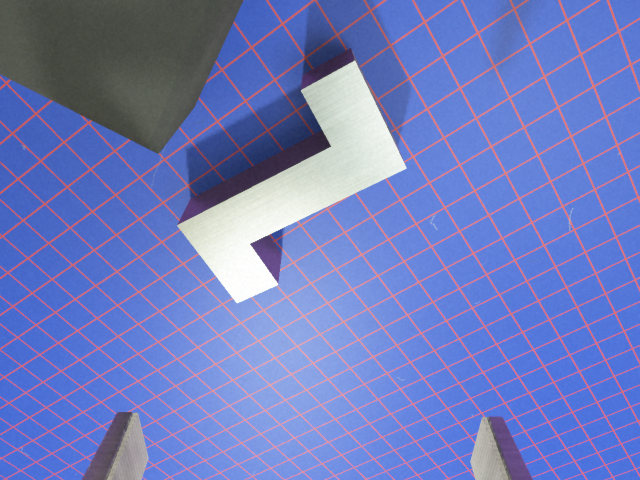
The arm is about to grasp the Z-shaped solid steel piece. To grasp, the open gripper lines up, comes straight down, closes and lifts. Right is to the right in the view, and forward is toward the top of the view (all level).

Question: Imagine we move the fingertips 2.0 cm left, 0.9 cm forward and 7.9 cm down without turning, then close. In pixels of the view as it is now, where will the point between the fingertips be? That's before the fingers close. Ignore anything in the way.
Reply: (262, 253)

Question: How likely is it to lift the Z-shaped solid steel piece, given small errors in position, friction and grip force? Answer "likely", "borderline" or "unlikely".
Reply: likely

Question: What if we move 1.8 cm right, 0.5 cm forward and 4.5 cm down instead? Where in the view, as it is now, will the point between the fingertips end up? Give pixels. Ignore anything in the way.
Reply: (363, 317)

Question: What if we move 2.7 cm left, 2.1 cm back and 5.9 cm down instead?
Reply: (244, 346)
